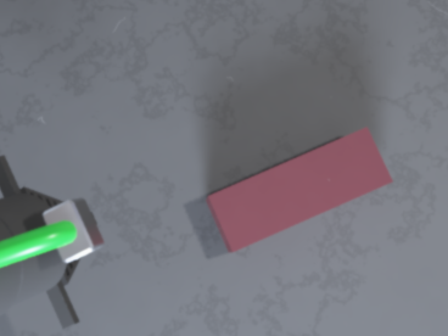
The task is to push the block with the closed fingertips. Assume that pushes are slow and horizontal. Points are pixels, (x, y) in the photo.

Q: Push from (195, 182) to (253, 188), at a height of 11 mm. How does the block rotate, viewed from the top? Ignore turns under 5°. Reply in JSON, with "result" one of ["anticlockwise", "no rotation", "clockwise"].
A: {"result": "anticlockwise"}
